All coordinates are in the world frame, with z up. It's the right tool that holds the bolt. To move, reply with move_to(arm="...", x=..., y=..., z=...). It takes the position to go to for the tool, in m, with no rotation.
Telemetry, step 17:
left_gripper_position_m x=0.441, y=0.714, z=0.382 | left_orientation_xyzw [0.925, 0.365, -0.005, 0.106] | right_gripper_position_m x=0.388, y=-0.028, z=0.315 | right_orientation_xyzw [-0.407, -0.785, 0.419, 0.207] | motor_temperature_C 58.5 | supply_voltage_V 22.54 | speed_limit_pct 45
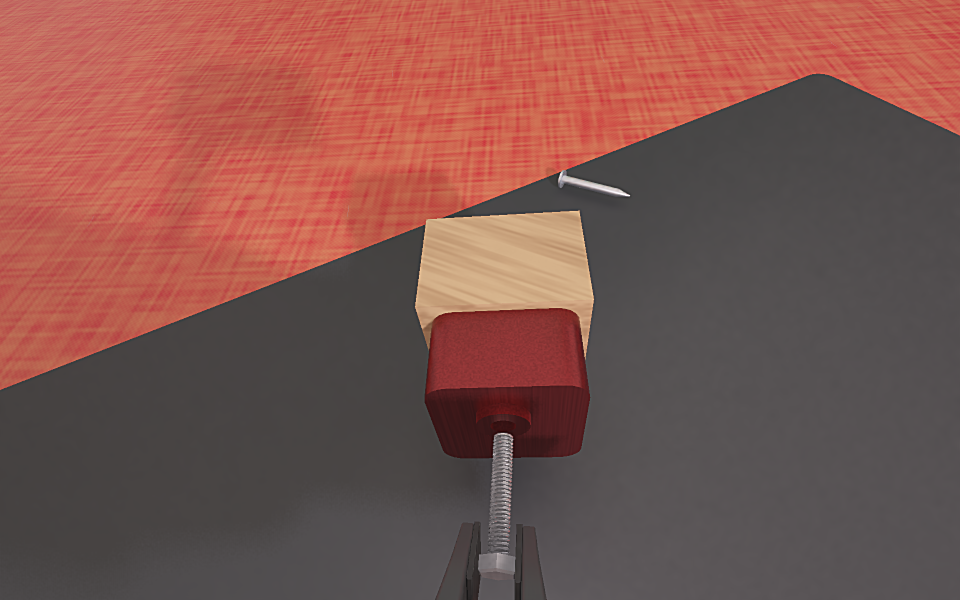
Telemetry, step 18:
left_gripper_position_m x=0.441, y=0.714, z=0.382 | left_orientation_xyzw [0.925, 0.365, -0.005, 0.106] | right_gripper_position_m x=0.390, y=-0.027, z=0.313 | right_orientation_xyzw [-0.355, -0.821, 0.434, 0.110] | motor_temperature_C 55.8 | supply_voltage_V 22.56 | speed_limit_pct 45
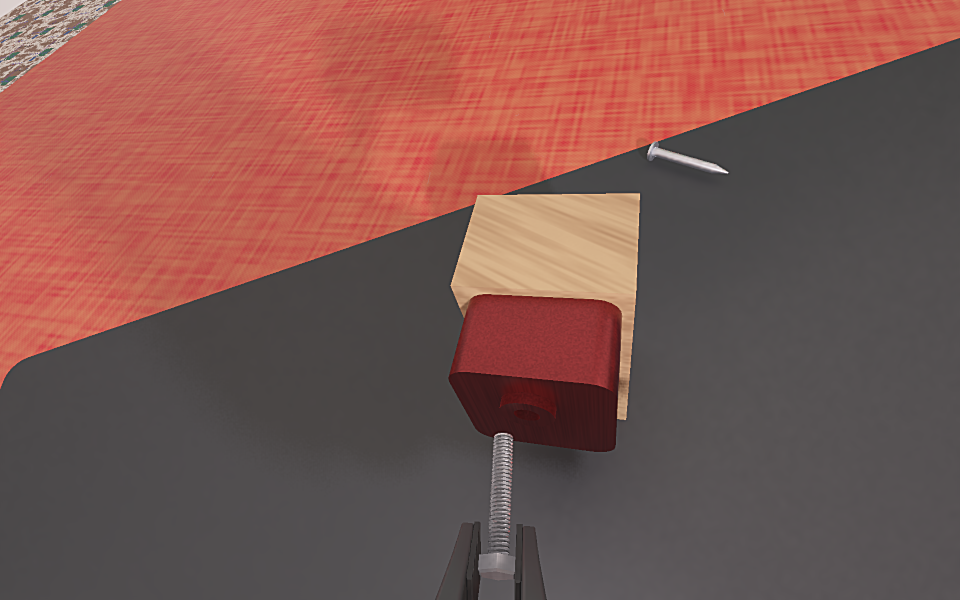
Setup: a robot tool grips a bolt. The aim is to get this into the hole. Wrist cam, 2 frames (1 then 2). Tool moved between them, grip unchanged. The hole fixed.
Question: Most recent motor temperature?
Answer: 55.8 C
